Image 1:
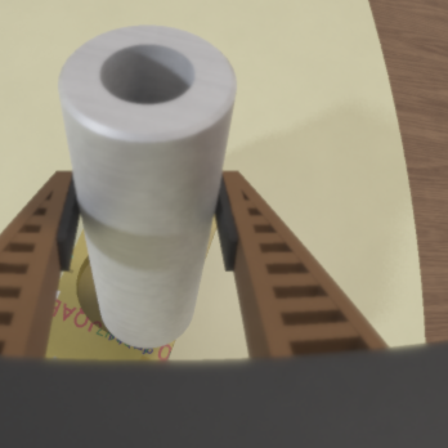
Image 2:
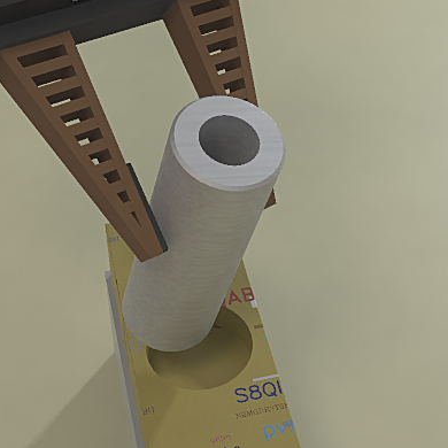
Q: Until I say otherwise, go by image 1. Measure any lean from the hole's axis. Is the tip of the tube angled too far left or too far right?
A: Too far right
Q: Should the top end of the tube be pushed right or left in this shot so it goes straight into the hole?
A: Right.
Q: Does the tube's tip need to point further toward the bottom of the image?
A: No
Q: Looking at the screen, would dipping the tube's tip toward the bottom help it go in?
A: No
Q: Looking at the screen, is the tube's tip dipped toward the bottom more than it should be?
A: Yes
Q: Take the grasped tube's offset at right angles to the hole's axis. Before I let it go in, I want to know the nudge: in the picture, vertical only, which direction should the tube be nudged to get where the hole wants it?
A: Up
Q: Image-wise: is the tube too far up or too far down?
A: Too far down
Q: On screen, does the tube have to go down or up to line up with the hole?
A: Up
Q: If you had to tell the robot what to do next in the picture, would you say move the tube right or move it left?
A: I'd say move it left.
